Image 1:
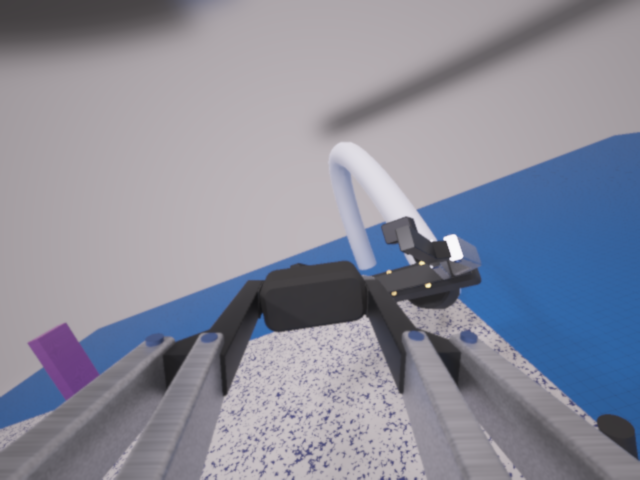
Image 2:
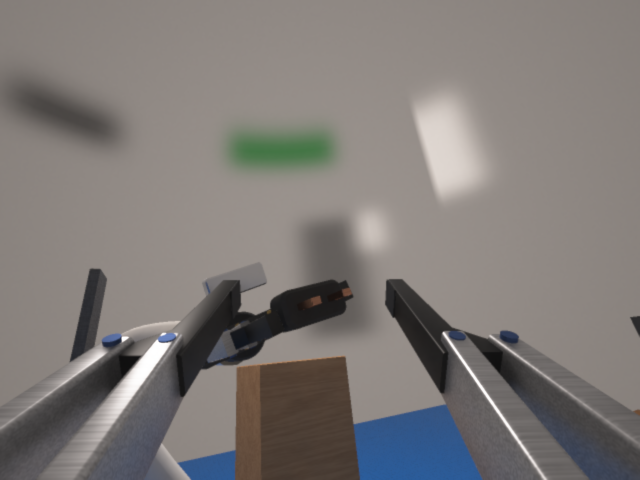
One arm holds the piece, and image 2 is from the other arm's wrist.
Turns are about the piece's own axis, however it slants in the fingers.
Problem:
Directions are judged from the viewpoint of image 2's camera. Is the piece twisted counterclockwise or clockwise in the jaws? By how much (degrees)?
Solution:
7° clockwise
